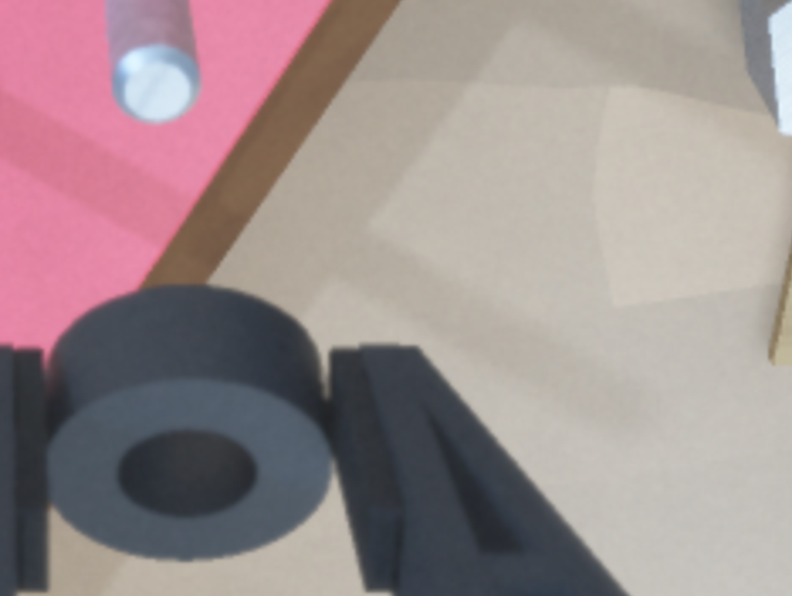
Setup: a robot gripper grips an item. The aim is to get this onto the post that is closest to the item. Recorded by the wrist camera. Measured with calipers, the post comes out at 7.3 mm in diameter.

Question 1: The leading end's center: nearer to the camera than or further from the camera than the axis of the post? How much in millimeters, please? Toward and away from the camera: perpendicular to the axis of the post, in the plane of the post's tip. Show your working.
Leading end at (182,376), post at (157,91)
Gap along the axis ≈ 30.9 mm
Pushed straight on, it lands at (156,141)
Its miss has a component of 49.8 px further from the camera
Scale that way ≈ 10.61 px/mm
Offset = 49.8 / 10.61 = 4.7 mm
So: Further, 4.7 mm

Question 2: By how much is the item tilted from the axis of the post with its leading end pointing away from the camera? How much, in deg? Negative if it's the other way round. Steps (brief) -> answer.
If it were straight, the item would be seen about 38° from end-on
It's seen about 49° from end-on
Its rear end leans 49 - 38 = 11° further from the camera, so its leading end points nearer to the camera
So: -11
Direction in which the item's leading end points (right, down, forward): [0.03, -0.69, 0.73]
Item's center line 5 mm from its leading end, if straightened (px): (187,421)
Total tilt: 11°
